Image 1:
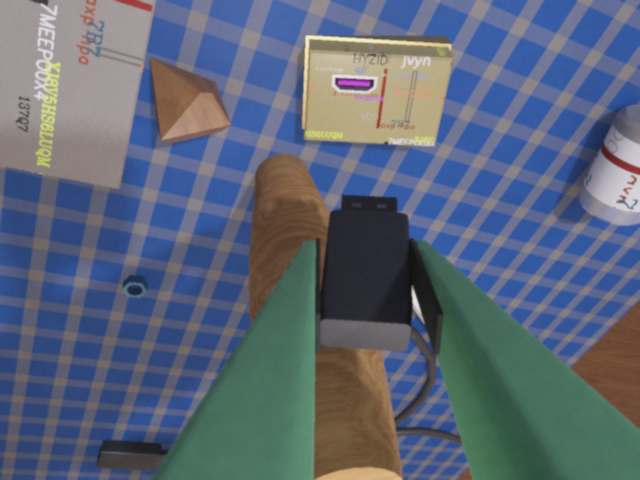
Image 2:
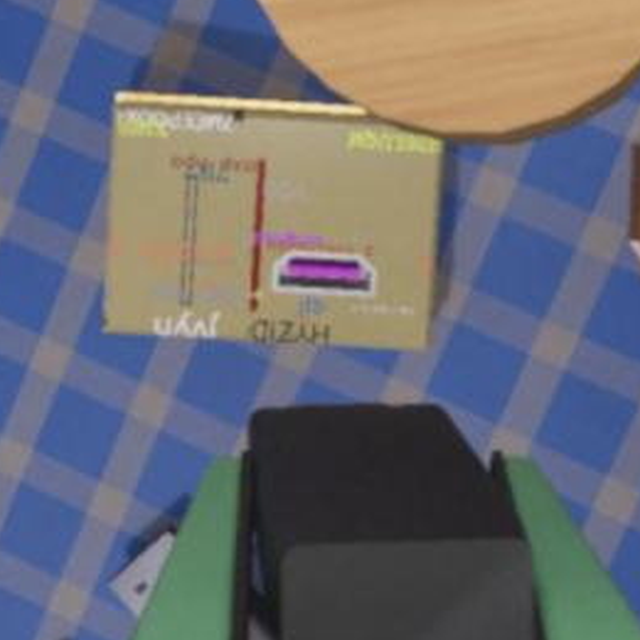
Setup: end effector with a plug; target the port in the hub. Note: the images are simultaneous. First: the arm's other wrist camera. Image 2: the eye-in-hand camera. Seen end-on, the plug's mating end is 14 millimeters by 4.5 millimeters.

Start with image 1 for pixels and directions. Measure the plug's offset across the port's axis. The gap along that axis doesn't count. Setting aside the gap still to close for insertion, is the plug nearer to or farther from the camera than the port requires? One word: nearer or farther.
nearer

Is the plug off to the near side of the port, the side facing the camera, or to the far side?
near

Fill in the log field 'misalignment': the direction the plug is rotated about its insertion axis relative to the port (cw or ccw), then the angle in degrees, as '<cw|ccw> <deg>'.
ccw 3

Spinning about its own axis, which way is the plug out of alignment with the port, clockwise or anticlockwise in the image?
It's out anticlockwise.

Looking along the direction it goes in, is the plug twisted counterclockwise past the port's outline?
Yes.

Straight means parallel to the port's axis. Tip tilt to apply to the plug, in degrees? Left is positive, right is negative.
+5°

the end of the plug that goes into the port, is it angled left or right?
right

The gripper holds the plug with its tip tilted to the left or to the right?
The tip is tilted to the right.
